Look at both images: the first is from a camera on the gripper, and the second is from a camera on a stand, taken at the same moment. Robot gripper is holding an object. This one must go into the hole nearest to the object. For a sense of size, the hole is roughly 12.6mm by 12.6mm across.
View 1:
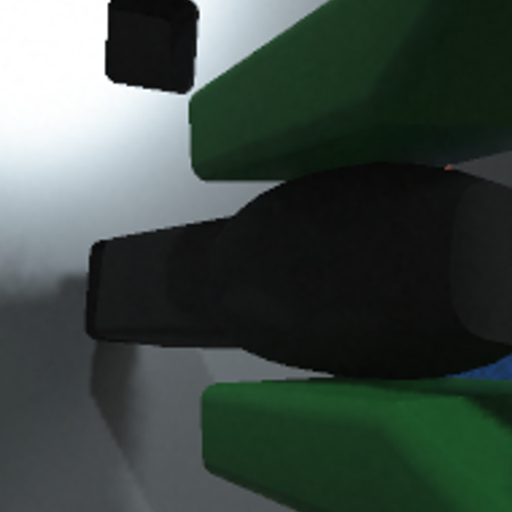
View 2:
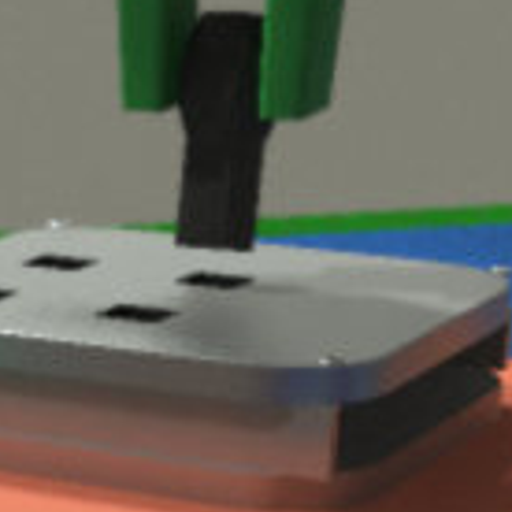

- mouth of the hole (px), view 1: x=133, y=293
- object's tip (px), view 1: x=137, y=293
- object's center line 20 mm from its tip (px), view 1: x=258, y=284
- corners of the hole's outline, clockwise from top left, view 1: x=93, y=241, x=179, y=251, x=173, y=344, x=86, y=336
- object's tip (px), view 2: x=213, y=249
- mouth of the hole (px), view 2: x=214, y=280
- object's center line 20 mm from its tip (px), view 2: x=224, y=146
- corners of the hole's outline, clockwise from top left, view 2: x=172, y=282, x=198, y=271, x=257, y=278, x=231, y=289
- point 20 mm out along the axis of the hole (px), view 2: x=219, y=179
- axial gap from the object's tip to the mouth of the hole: 6.7 mm
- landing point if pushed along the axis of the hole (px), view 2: x=212, y=282
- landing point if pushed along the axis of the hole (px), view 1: x=114, y=296
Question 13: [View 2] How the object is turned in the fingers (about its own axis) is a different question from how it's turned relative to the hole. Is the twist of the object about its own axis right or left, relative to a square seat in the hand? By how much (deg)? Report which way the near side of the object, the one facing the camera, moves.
11° left
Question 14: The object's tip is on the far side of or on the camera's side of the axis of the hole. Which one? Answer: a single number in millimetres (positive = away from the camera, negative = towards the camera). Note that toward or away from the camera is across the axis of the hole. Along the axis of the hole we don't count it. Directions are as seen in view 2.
-2.7
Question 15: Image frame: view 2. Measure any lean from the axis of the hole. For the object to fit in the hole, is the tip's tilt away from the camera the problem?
No
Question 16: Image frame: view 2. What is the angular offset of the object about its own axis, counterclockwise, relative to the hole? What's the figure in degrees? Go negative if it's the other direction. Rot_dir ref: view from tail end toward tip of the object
-4
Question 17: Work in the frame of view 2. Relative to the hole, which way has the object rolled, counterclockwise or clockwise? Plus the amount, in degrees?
4° clockwise
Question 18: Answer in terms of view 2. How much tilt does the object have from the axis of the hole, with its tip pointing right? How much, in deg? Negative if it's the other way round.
-3
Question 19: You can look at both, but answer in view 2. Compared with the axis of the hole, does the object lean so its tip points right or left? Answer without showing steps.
left
